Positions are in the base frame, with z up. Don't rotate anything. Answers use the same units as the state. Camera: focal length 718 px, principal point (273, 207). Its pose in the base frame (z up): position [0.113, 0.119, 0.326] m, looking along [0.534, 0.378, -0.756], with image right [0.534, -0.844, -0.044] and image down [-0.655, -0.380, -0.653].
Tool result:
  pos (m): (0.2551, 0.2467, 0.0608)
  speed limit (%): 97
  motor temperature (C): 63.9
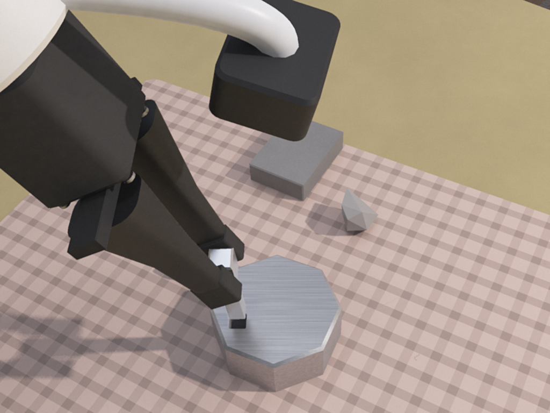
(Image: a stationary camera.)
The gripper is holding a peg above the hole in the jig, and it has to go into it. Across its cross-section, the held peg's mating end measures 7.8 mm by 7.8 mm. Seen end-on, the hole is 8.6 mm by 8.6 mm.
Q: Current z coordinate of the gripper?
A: 0.0608 m

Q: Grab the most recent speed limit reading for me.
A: 97%

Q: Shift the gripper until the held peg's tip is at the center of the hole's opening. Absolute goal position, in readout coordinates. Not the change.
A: (0.2545, 0.2471, 0.0532)
